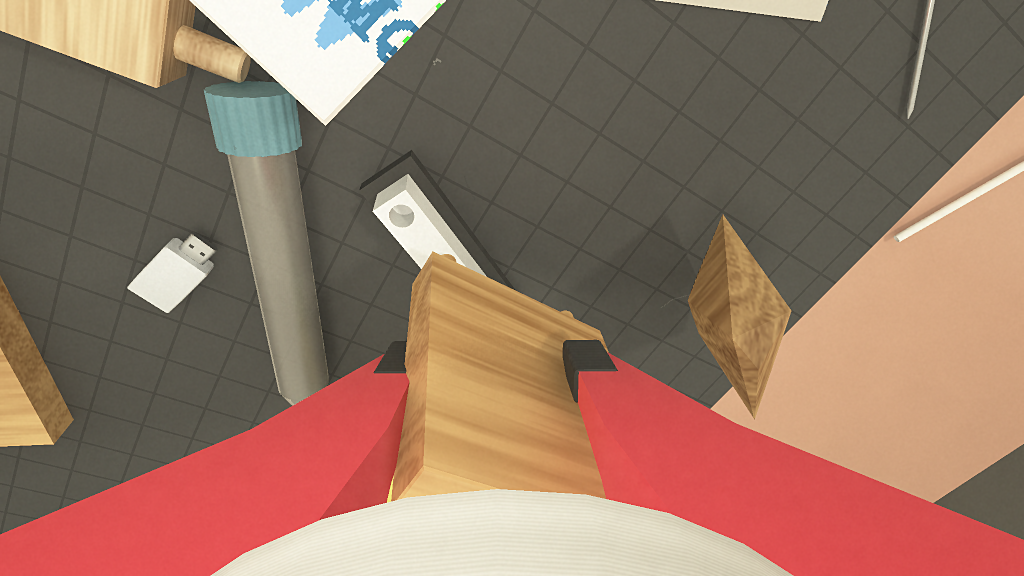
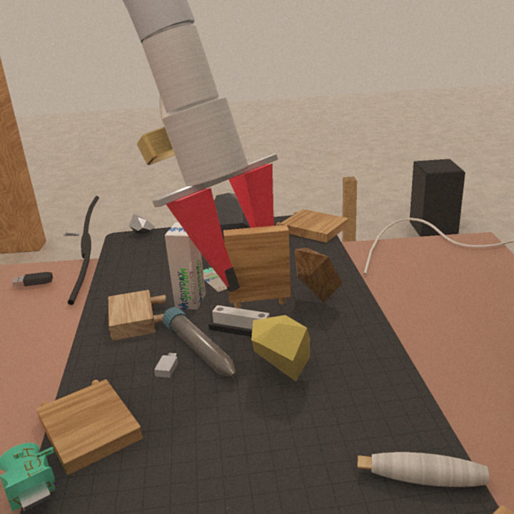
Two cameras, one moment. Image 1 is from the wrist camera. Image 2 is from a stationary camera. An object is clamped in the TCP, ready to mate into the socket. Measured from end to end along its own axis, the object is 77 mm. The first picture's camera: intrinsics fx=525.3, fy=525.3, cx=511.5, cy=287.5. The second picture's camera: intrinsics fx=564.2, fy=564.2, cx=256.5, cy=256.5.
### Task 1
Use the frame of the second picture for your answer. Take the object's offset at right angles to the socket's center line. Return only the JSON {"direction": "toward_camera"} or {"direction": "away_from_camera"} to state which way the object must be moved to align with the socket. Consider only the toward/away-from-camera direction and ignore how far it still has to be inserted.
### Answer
{"direction": "toward_camera"}

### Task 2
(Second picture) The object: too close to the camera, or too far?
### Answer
Too far

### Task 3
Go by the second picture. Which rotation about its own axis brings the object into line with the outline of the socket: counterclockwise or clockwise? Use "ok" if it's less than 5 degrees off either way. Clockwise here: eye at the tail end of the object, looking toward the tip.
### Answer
Clockwise

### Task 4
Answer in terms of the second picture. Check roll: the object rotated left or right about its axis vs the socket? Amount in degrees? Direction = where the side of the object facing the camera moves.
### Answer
Right, 26.5 degrees

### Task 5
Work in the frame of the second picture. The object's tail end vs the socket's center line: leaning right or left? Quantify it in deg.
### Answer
Right, 0.4 degrees

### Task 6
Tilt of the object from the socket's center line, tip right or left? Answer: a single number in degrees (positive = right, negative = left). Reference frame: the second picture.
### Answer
-0.4

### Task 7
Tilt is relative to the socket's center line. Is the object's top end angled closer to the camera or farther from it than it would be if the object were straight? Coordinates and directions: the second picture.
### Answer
It's angled closer to the camera.

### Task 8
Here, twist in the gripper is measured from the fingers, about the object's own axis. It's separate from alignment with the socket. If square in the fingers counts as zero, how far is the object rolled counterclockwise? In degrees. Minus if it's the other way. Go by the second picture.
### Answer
-31.6

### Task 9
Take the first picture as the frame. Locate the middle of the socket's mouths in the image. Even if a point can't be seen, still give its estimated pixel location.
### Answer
[445, 270]

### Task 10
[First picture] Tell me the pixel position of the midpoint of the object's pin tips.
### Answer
[507, 290]

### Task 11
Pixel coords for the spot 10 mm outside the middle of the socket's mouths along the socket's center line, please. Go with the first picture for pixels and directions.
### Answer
[445, 288]

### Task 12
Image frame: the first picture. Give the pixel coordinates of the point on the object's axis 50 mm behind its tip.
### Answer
[530, 416]

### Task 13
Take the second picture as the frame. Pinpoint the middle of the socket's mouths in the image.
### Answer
[240, 312]

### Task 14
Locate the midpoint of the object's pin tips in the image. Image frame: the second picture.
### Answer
[260, 305]

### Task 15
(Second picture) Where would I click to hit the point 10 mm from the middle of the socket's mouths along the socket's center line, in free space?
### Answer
[239, 302]

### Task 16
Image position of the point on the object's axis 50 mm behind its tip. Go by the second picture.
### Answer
[257, 257]

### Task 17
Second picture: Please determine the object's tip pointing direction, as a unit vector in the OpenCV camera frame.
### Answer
[0.05, 0.88, 0.47]

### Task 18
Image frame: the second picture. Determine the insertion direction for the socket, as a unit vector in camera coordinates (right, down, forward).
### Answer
[0.06, 0.89, 0.45]

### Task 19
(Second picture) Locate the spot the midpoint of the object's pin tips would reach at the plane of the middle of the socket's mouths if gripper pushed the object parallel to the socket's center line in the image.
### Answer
[260, 307]

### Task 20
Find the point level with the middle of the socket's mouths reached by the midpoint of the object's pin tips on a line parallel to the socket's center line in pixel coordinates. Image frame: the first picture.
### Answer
[506, 285]

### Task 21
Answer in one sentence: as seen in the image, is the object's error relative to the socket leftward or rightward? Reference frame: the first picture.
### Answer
Its error is rightward.

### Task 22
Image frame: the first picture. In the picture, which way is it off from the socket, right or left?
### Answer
right

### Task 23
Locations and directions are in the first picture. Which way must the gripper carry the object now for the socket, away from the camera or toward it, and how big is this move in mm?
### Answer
Toward the camera, 7.6 mm.

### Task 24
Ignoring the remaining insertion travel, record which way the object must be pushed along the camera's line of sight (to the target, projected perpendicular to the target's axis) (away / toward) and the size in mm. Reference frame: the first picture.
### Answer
Toward, 7.6 mm
